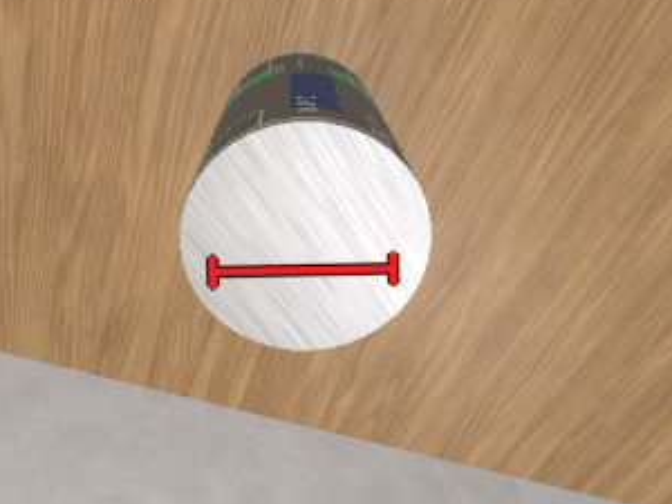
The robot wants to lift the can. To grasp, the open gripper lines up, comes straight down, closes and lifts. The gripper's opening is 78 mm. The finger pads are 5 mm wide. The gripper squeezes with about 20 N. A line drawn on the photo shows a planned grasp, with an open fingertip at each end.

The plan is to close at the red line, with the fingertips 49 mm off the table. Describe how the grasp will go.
It slips out as the fingers close.
